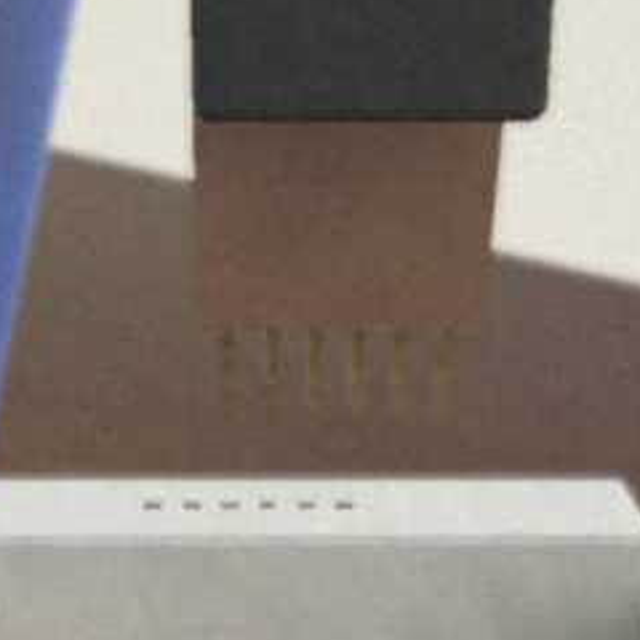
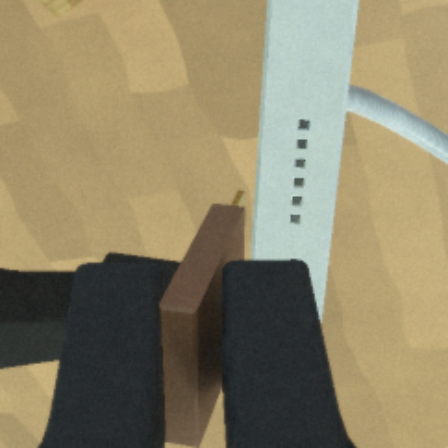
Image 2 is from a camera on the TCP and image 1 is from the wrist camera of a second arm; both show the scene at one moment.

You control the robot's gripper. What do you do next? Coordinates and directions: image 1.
Swing the gripped pin connector's tail end 8 degrees further from the camera, pivoting on its tip. Twist it 2 degrees clockwise, as seen from its tail end. Move the gripped pin connector 5.3 mm to the left and 5.9 mm further from the camera. Then slide it straight in.
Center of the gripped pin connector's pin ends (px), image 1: (334, 411)
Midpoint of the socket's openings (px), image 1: (248, 504)
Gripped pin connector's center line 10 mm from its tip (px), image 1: (340, 252)
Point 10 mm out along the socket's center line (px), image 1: (247, 360)
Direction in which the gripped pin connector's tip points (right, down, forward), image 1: [0.00, 0.84, 0.54]
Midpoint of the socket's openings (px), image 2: (299, 173)
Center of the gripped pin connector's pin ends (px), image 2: (240, 242)
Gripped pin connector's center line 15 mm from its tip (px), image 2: (209, 312)
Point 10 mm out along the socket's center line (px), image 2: (296, 212)
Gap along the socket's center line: 8.8 mm
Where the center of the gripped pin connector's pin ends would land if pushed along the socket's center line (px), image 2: (246, 207)
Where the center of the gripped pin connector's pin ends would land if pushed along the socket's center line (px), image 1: (330, 543)
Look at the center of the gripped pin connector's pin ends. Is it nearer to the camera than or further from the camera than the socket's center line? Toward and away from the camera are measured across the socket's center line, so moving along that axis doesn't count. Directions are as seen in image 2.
Further
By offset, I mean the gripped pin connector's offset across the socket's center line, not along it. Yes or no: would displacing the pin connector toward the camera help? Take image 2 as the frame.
Yes
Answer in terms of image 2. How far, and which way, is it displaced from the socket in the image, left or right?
5.9 mm left
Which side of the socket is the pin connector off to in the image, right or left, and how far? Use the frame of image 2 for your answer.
Left, 5.9 mm
